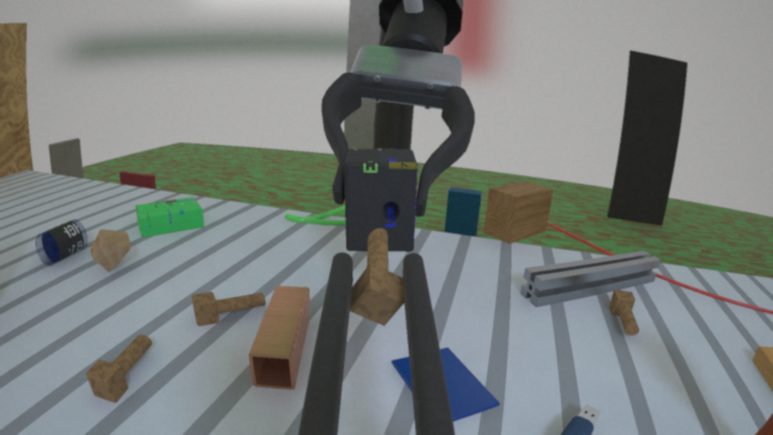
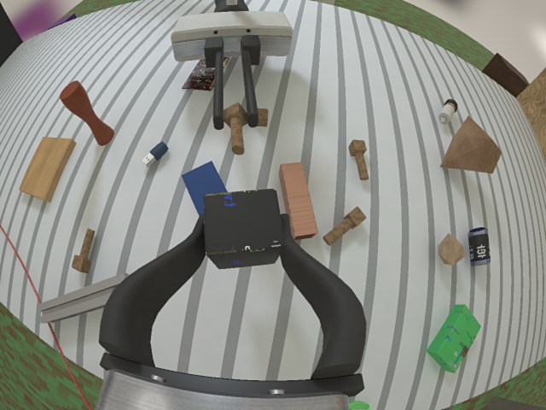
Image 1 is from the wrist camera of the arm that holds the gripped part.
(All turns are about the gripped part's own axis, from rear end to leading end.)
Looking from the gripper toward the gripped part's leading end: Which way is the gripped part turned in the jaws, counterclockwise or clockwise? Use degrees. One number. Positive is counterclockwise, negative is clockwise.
-30.6

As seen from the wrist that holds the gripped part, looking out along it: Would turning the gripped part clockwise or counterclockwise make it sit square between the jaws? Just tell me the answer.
counterclockwise
